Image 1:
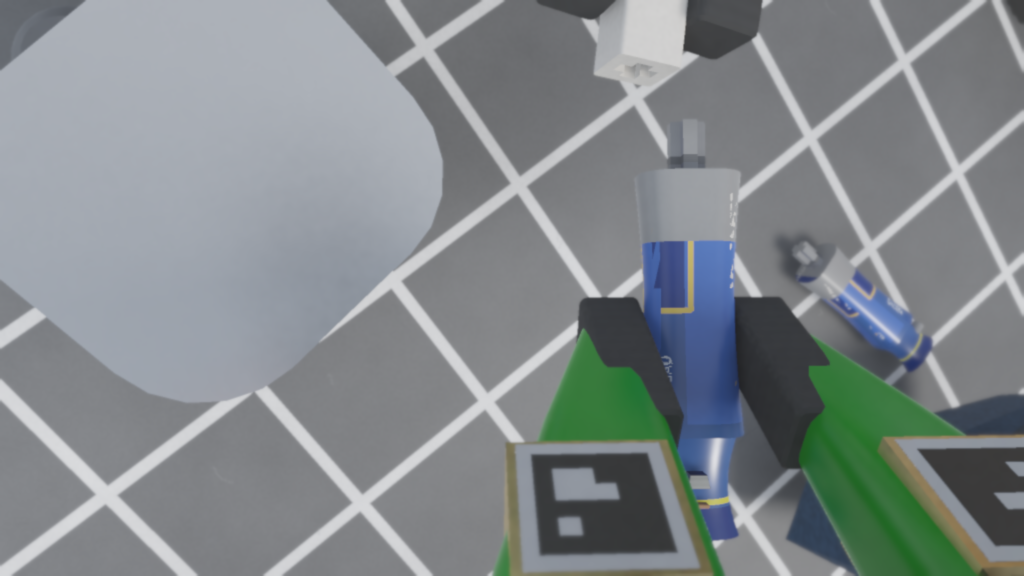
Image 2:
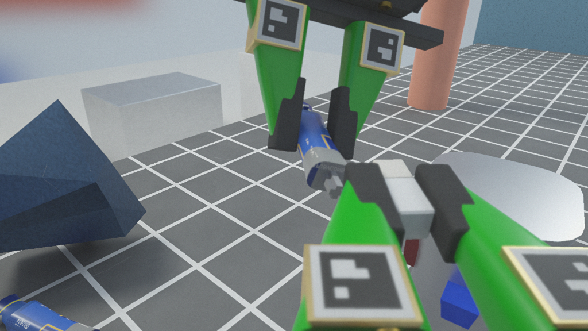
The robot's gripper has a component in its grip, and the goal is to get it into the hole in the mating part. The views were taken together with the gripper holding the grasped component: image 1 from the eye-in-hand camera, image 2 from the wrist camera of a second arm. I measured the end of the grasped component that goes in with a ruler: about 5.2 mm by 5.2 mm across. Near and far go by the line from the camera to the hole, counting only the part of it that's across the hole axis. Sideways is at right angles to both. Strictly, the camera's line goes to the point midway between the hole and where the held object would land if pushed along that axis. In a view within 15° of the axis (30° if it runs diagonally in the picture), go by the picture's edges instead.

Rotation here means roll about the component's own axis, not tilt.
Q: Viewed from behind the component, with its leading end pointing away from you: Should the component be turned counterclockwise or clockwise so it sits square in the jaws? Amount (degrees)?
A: clockwise, 3°
